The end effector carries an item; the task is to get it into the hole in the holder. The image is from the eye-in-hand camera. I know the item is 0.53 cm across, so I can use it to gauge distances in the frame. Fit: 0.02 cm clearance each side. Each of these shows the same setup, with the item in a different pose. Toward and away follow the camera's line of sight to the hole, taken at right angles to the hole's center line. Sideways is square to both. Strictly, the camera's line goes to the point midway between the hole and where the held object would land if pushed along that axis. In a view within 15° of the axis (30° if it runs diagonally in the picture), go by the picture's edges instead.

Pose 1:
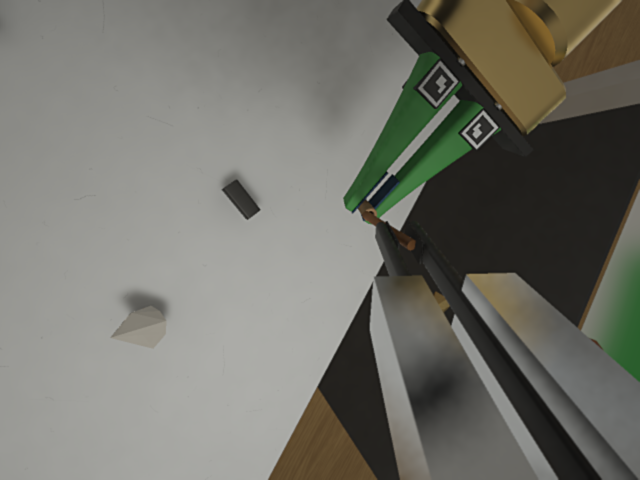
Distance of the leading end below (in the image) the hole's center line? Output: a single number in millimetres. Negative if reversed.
-3.1
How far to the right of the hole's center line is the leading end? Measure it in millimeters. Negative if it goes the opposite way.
-5.0
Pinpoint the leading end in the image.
(365, 214)
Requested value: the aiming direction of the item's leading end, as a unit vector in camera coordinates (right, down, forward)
[-0.34, -0.39, 0.86]

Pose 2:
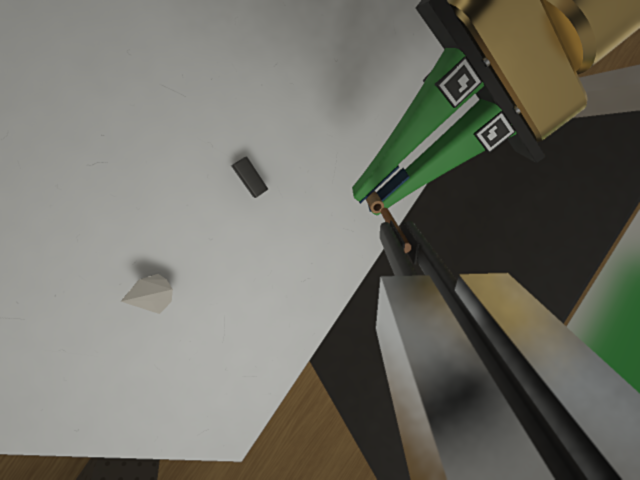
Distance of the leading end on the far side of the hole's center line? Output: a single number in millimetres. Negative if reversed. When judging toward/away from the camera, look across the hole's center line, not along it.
-1.6
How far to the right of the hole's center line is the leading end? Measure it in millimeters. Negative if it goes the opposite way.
2.6
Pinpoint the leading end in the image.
(384, 211)
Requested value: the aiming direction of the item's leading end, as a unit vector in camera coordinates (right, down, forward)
[0.00, -0.47, 0.88]

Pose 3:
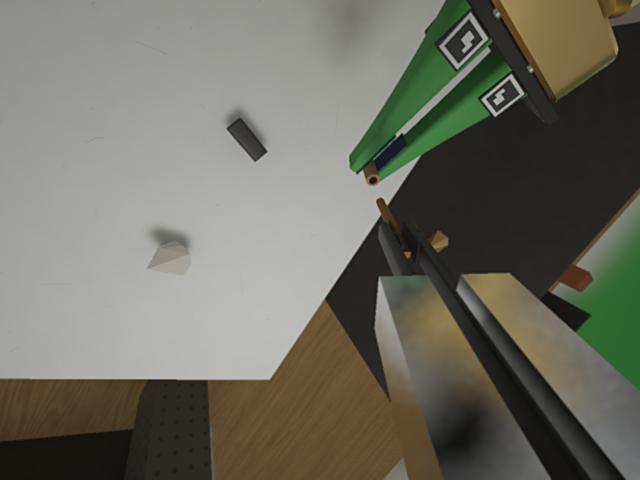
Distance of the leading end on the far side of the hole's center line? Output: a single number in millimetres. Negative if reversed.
1.3
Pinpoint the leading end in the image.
(379, 201)
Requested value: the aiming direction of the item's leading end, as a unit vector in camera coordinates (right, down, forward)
[-0.11, -0.68, 0.73]

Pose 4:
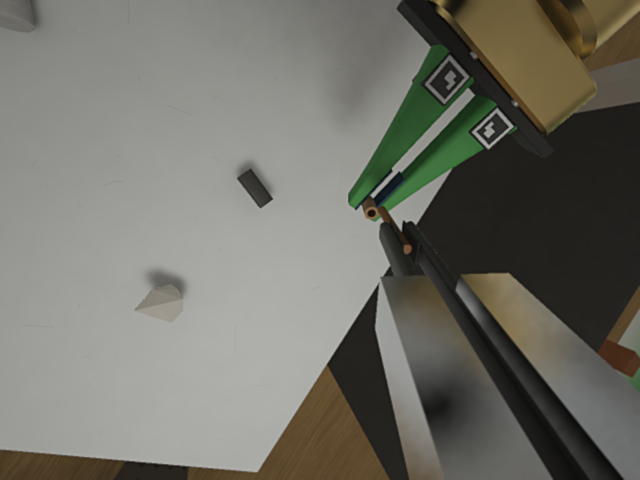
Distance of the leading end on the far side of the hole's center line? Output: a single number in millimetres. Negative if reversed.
-2.1
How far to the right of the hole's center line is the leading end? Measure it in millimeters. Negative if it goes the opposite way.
6.7
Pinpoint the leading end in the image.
(381, 209)
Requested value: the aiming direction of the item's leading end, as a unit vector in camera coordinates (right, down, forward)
[-0.06, -0.51, 0.86]

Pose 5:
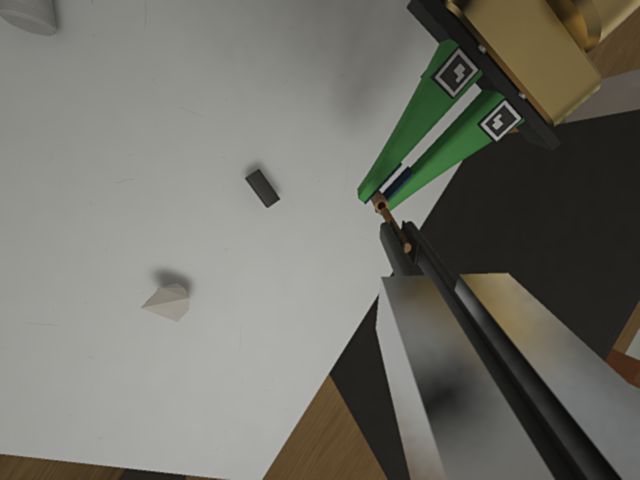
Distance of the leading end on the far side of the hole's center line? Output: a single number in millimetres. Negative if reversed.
0.0
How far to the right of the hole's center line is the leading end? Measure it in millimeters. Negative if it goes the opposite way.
0.0
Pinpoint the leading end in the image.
(384, 211)
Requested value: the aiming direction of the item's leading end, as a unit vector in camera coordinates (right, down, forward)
[0.00, -0.47, 0.88]
